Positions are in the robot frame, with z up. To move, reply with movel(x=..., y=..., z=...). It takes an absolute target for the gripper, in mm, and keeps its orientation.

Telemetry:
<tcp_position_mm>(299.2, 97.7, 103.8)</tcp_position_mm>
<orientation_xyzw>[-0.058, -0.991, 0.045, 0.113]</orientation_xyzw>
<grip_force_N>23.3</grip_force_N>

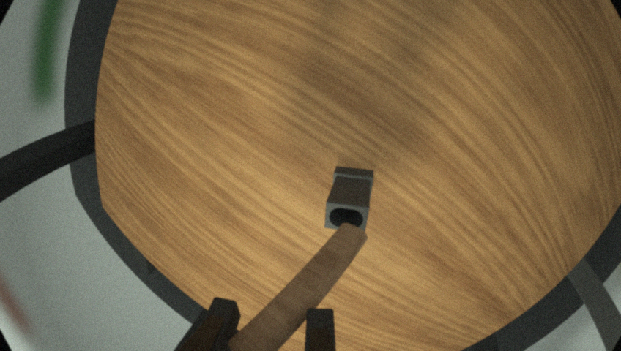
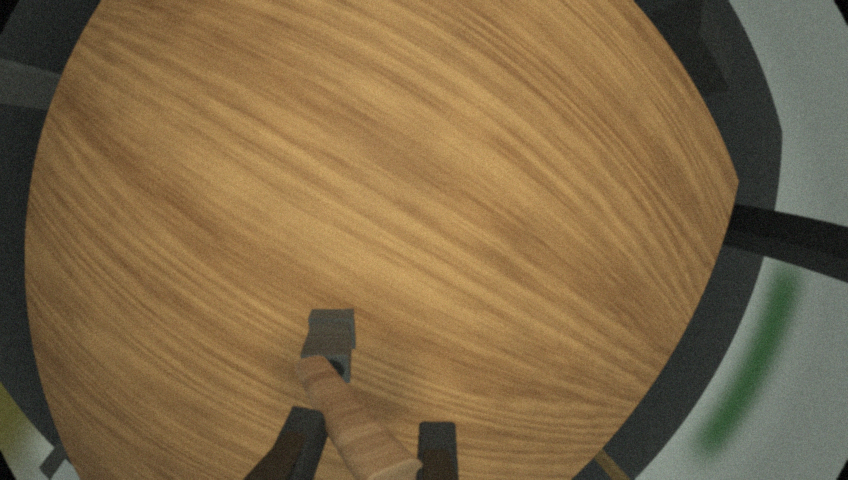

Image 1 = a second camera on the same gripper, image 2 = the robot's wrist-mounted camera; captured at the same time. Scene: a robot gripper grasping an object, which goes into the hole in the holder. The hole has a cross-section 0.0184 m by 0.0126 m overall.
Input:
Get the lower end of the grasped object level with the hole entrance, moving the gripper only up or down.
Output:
movel(x=299.2, y=97.7, z=99.6)
